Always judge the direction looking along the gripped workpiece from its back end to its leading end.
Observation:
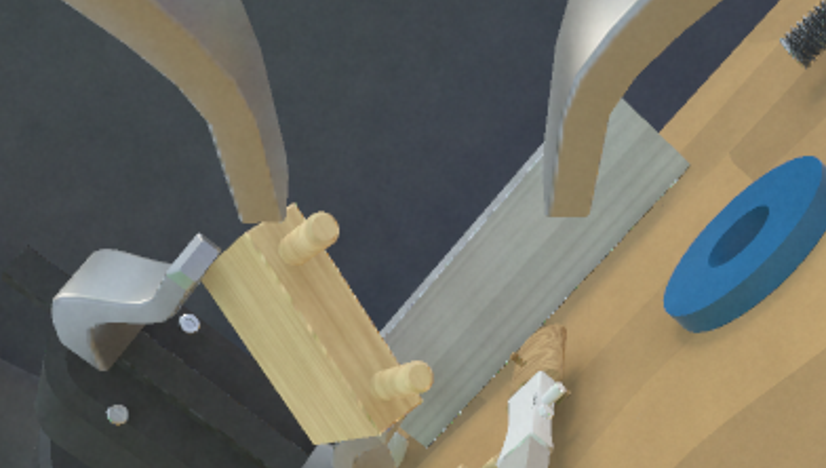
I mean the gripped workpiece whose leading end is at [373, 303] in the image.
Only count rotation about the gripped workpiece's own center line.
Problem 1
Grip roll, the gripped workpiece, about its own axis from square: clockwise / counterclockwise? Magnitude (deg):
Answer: Counterclockwise, 18°

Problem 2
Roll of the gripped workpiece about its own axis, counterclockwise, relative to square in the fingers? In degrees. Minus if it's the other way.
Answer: 18

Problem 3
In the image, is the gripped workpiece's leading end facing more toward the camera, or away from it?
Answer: Toward
